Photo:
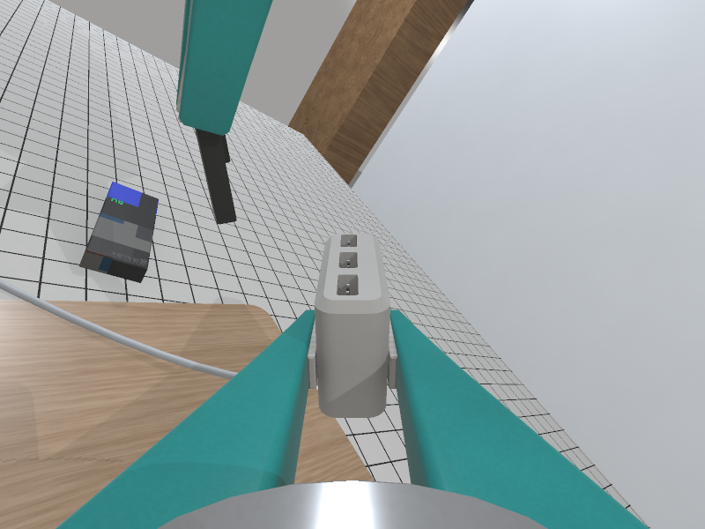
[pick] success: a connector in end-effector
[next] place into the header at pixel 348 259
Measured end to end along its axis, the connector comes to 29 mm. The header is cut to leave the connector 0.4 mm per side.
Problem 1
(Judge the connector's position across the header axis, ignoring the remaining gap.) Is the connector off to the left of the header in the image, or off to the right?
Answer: It's off to the left.
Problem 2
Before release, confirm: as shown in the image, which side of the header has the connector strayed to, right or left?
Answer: Left
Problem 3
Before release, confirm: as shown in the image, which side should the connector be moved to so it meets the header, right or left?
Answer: Right
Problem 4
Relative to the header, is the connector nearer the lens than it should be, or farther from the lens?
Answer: Nearer
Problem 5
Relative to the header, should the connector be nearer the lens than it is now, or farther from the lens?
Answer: Farther
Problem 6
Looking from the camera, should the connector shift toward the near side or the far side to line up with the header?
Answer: Far side
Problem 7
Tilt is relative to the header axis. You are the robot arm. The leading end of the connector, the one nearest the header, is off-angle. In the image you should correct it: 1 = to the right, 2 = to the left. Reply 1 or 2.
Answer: 2
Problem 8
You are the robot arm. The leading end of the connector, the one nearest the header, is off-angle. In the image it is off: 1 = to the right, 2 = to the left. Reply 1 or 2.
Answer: 1
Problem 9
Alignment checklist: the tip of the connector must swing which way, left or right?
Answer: left
